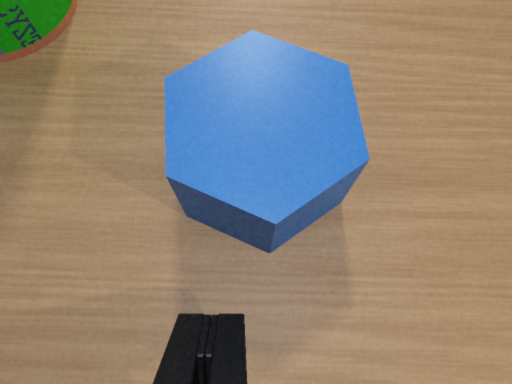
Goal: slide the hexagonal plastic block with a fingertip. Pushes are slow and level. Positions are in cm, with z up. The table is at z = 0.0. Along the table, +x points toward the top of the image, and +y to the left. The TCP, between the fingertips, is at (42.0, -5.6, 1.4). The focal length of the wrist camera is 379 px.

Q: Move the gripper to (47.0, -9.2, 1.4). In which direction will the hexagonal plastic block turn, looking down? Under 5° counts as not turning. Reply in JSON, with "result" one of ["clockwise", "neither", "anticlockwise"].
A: {"result": "anticlockwise"}

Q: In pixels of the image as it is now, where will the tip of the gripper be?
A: (307, 199)

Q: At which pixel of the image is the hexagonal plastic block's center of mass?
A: (261, 146)

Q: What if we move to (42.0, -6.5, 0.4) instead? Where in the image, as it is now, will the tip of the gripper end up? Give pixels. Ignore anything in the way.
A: (239, 334)

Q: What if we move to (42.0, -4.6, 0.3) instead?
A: (188, 334)

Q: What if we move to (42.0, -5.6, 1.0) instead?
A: (212, 333)
